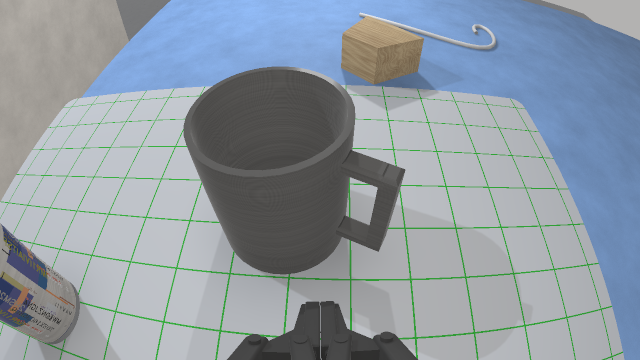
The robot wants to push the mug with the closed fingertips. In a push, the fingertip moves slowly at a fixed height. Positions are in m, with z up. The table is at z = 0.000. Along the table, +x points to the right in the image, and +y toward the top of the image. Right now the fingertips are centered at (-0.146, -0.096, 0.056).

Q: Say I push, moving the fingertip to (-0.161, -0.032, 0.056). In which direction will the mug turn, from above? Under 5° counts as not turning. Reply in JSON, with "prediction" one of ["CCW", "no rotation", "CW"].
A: {"prediction": "no rotation"}

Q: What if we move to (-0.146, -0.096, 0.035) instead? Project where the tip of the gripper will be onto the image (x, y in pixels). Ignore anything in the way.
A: (320, 334)

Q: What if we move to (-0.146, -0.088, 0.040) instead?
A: (320, 316)

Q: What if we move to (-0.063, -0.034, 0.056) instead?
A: (471, 201)

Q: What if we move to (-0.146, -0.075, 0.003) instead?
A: (320, 311)
